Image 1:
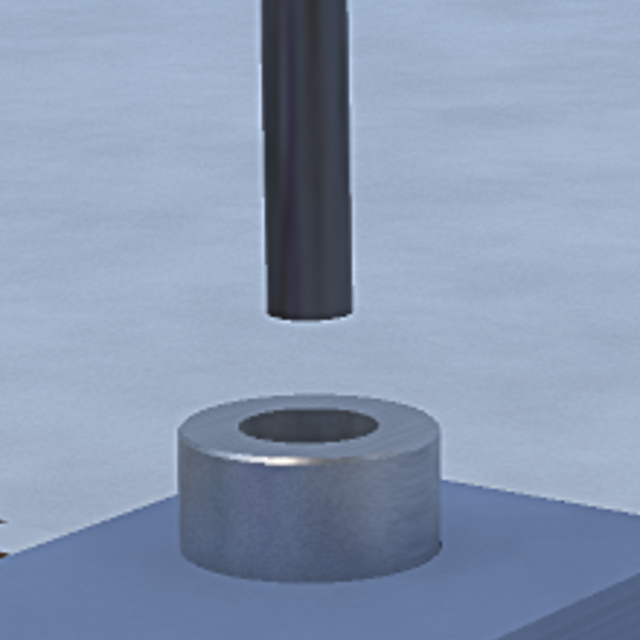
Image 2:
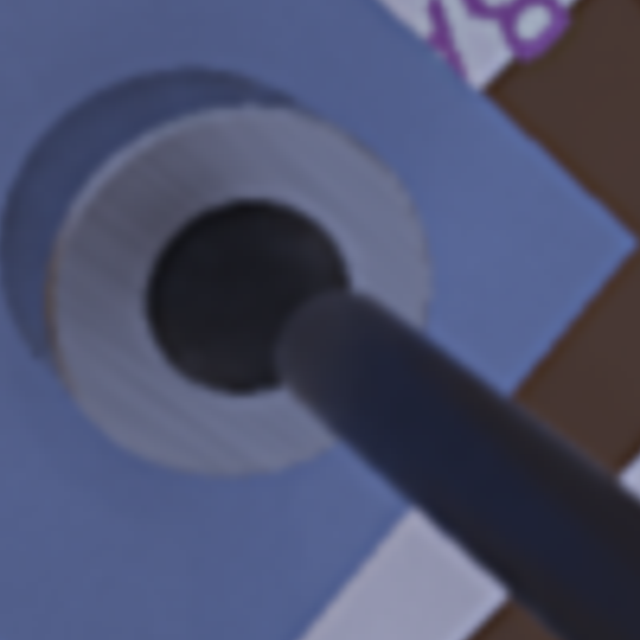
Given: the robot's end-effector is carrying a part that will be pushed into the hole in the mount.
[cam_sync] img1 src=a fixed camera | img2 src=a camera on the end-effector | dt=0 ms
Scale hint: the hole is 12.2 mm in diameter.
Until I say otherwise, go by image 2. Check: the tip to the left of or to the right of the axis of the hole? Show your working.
Tip at [341, 352], hole at [250, 298]
Gap along the axis ≈ 9.6 mm
Pushed straight in, it lands at [282, 303]
Its miss has a component of 30.6 px right
Scale that way ≈ 17.07 px/mm
Offset = 30.6 / 17.07 = 1.8 mm
So: right
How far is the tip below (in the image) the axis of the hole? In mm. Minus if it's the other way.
0.7
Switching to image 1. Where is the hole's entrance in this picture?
[308, 425]
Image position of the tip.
[309, 311]
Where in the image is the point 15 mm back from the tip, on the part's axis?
[306, 139]
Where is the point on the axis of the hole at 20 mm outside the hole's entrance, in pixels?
[305, 197]
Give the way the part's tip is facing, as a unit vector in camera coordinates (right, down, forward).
[0.03, 0.97, 0.23]
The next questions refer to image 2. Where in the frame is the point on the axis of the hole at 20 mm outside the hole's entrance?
[378, 408]
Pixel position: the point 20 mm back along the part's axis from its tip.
[487, 474]
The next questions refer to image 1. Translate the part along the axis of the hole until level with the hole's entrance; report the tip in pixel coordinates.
[311, 419]
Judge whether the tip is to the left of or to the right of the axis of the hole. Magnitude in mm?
right, 0.2 mm
